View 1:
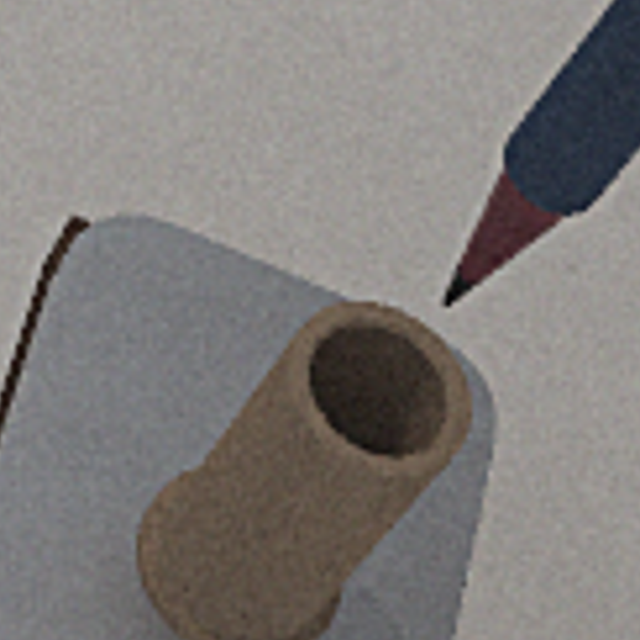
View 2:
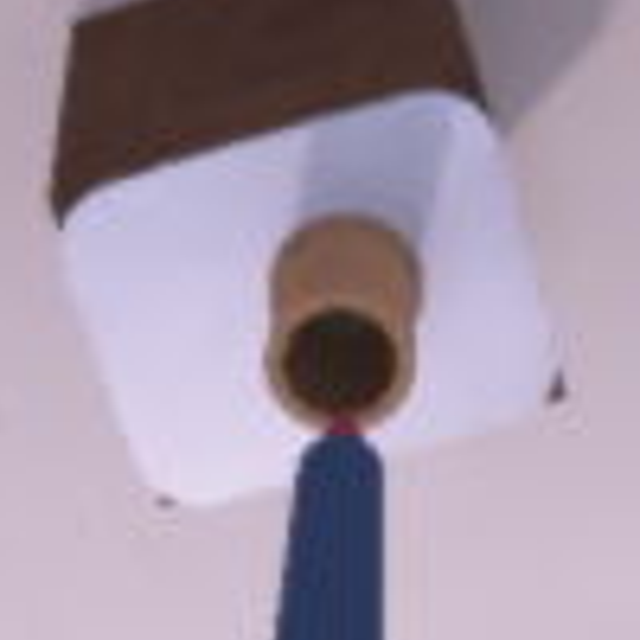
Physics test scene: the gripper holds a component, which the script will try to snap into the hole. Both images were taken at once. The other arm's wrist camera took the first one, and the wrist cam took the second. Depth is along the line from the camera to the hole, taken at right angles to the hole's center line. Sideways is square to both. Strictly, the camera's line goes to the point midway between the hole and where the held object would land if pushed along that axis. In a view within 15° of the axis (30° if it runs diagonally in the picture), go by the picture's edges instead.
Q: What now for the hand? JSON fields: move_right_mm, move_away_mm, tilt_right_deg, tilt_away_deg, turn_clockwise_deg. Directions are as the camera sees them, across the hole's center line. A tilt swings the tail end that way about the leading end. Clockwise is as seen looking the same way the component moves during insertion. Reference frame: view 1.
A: {"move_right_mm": 0.2, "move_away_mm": 1.1, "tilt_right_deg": 0, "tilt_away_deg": 0, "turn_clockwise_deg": 0}
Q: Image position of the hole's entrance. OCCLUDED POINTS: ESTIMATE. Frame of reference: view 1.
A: [381, 387]
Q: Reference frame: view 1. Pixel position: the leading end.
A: [446, 302]
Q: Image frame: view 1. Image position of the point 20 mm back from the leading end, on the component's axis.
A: [534, 192]
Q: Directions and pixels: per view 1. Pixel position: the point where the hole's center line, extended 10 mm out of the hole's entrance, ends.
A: [420, 338]
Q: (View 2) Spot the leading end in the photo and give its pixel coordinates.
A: [345, 407]
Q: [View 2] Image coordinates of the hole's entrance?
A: [339, 363]
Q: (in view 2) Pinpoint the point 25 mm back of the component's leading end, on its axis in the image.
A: [340, 478]
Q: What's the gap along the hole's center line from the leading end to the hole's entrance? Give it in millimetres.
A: 18.2 mm
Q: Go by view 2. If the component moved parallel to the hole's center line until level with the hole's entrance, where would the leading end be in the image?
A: [347, 365]
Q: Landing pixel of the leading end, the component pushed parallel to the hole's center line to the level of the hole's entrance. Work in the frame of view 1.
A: [374, 392]
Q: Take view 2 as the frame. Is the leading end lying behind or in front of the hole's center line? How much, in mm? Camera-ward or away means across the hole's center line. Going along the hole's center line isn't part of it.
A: behind, 0.2 mm
